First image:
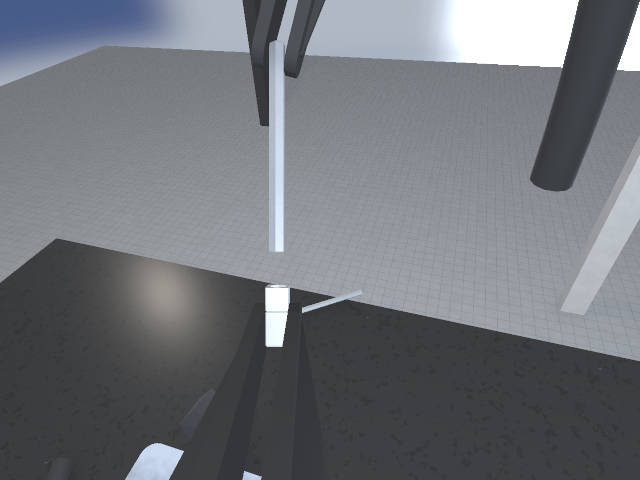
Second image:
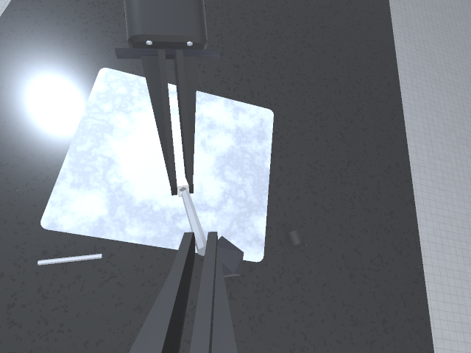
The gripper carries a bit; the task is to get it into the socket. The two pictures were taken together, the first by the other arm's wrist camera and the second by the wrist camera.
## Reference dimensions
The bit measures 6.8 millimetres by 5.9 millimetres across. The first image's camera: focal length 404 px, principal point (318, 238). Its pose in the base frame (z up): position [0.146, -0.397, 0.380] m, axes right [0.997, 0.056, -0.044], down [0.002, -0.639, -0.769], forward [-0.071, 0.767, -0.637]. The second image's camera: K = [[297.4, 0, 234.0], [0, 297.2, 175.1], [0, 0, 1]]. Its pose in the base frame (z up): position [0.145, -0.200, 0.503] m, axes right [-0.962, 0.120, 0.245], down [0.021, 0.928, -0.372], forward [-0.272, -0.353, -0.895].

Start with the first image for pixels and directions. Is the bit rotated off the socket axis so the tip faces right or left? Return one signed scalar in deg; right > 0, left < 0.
0
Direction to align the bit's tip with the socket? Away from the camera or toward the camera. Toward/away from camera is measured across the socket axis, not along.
Away
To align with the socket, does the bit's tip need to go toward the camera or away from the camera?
Away
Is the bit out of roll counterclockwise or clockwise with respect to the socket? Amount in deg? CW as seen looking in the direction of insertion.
Can't tell exactly from this view: somewhere between 23 degrees clockwise and 5 degrees counterclockwise. A closer look or another angle would help.
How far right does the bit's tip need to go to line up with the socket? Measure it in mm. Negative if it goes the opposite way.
+0.3
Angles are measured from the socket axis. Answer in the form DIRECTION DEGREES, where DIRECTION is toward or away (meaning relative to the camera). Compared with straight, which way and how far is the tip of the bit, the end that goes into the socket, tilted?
toward 2
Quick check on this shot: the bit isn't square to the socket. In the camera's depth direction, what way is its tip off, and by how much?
Toward the camera, 2°
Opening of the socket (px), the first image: (277, 286)
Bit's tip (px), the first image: (277, 252)
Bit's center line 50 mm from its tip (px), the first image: (277, 129)
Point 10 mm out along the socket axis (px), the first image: (277, 261)
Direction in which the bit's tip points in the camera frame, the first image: [0.00, 1.00, -0.01]
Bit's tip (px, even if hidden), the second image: (185, 193)
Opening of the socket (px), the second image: (183, 191)
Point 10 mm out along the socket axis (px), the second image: (184, 195)
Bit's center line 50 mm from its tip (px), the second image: (194, 222)
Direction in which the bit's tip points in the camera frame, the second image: [-0.27, -0.32, 0.91]
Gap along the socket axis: 14.1 mm
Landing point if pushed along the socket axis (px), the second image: (183, 187)
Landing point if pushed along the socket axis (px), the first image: (277, 287)
